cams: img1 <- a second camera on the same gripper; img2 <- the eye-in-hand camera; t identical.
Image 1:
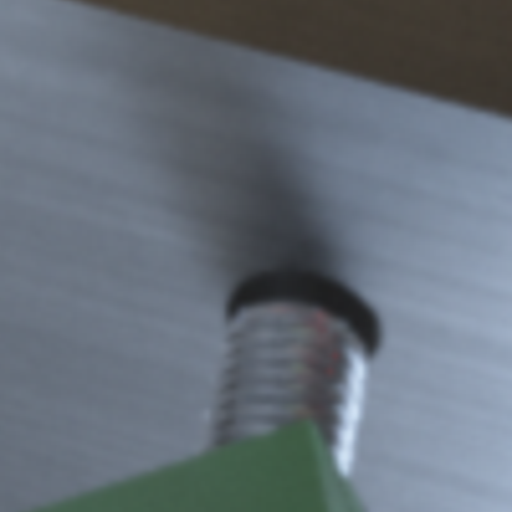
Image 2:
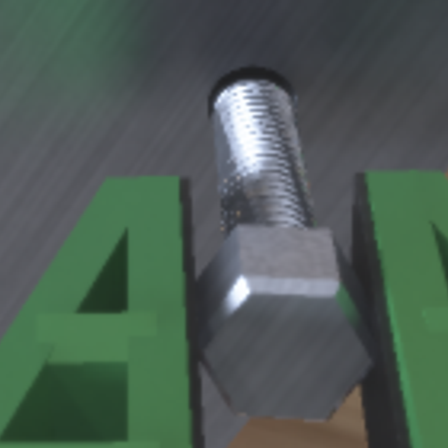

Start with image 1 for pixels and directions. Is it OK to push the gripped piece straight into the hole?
Yes. It's lined up and straight, so push it straight in.
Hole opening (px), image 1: (303, 323)
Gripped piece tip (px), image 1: (295, 347)
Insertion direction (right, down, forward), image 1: [0.27, -0.62, 0.73]
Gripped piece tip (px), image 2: (253, 114)
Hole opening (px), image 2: (252, 106)
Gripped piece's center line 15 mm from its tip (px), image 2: (270, 235)
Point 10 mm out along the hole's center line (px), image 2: (263, 182)
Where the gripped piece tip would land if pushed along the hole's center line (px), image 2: (252, 104)
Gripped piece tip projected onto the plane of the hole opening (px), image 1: (300, 323)
